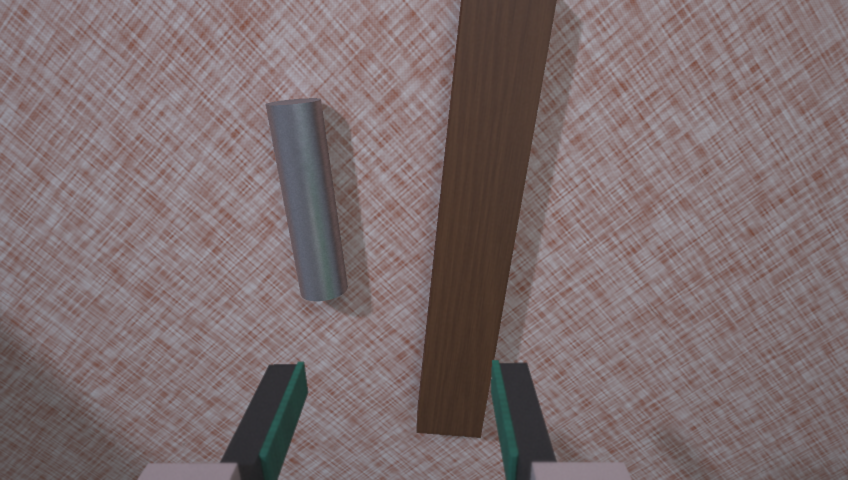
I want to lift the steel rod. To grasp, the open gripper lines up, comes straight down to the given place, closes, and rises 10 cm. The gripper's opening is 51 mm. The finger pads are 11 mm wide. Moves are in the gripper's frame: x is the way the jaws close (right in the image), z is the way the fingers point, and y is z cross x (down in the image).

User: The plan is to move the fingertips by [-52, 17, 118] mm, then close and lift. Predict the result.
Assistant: It slips out of the fingers as they lift.

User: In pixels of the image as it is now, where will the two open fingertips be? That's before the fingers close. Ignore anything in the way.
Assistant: [264, 258] and [363, 257]

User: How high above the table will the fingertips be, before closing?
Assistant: 20 mm

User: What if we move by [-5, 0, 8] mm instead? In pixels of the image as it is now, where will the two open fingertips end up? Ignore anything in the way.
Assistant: [297, 360] and [471, 359]

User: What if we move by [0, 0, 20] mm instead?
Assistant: [321, 336] and [483, 335]
